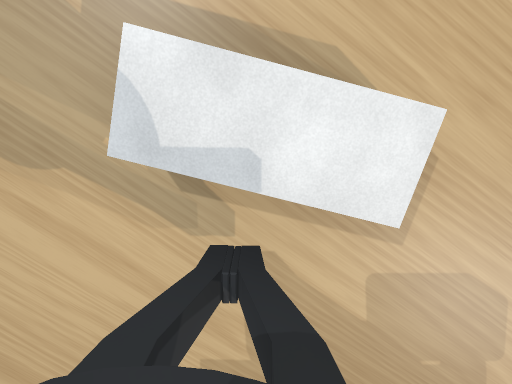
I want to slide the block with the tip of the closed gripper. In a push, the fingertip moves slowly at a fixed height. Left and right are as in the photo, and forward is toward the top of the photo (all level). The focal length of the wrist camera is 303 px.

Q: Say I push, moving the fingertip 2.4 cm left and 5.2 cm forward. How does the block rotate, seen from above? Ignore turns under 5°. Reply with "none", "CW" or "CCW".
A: CW
